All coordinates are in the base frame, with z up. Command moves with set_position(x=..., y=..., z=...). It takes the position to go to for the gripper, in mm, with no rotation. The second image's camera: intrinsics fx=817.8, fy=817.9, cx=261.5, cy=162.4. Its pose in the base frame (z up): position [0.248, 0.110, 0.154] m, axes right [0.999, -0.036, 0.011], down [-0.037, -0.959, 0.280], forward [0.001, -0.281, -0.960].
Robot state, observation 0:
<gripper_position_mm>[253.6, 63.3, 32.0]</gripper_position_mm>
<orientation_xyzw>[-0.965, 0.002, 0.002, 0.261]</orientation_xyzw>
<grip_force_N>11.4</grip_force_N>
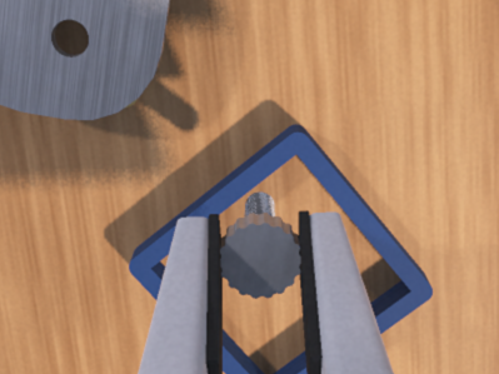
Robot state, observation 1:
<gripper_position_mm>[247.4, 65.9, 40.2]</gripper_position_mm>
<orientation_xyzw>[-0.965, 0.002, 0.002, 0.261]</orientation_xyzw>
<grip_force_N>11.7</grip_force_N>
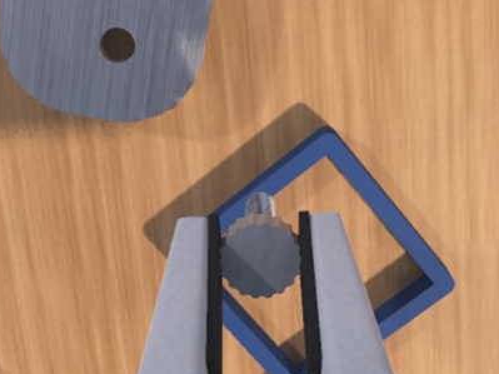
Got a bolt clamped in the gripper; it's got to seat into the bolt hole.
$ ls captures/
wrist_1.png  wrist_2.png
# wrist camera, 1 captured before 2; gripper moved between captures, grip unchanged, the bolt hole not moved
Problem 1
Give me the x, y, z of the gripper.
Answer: [247.4, 65.9, 40.2]
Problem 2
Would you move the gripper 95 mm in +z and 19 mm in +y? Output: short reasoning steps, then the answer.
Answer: Now at [247.4, 65.9, 40.2]
Move by [0.0, 19.0, 95.0]
x: 247.4 + 0.0 = 247.4
y: 65.9 + 19.0 = 84.9
z: 40.2 + 95.0 = 135.2
Final answer: set_position(x=247.4, y=84.9, z=135.2)
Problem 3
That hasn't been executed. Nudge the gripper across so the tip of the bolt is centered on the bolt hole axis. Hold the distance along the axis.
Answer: set_position(x=223.8, y=92.0, z=40.2)
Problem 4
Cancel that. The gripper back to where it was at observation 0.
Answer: set_position(x=253.6, y=63.3, z=32.0)
